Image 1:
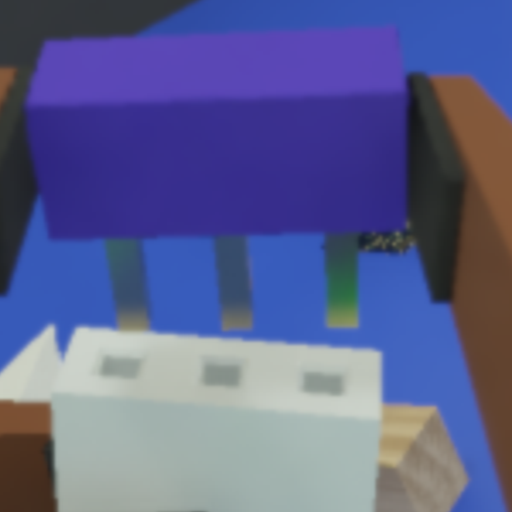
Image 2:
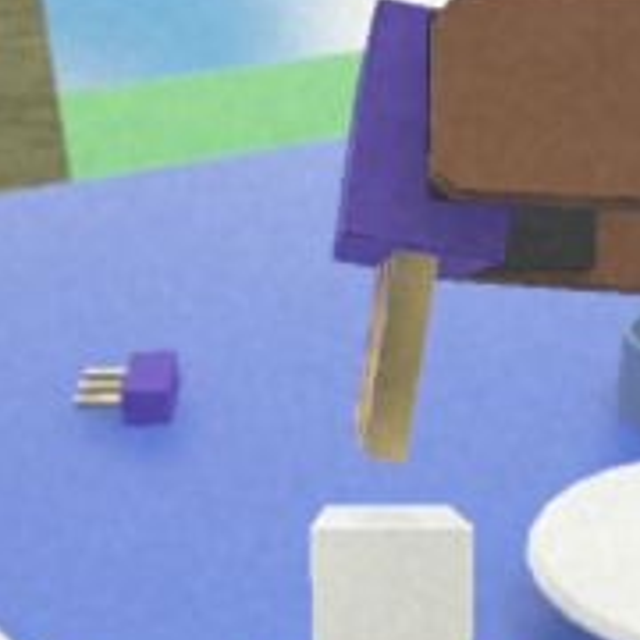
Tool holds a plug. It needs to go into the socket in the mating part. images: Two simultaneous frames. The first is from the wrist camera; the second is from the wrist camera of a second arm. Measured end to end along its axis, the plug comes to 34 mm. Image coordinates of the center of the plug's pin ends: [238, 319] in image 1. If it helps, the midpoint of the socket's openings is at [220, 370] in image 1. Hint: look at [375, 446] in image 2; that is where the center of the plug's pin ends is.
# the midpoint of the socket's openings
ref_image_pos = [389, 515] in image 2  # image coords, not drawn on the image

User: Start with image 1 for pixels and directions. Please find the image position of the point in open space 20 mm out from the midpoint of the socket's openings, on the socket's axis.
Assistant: [223, 220]
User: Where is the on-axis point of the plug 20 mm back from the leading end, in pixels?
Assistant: [225, 178]
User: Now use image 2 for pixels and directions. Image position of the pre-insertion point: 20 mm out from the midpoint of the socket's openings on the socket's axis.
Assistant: [388, 297]
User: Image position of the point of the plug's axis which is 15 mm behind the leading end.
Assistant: [400, 285]
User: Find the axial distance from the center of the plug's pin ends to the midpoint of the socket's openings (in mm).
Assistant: 6 mm
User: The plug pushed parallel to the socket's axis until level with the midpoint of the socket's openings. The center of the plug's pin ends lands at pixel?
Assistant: [375, 514]
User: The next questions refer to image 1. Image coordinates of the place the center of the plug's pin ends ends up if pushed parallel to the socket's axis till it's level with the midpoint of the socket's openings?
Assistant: [237, 365]
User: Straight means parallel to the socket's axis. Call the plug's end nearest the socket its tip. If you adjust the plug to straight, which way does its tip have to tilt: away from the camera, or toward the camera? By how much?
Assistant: Toward the camera, 9 degrees
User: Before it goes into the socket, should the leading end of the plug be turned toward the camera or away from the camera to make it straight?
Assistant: toward
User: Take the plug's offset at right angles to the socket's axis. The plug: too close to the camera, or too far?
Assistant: Too far
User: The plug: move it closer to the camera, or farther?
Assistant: Closer
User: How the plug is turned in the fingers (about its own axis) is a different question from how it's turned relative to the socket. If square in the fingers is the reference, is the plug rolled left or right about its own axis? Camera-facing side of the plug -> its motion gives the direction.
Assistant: left
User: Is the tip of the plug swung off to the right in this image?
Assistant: Yes.
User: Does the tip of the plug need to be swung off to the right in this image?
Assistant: No.
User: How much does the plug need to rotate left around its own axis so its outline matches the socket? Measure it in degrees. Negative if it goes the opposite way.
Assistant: 3
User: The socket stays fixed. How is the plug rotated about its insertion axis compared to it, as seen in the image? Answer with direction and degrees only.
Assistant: counterclockwise 3 degrees
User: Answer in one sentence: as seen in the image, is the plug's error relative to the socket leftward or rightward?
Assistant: Its error is rightward.
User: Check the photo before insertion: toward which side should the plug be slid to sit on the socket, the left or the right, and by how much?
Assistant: The left, 2 mm
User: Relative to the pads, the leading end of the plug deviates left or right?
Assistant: right
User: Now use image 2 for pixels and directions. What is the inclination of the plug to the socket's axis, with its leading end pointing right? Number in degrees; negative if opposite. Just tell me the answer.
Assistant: -9
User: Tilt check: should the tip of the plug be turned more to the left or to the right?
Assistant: right
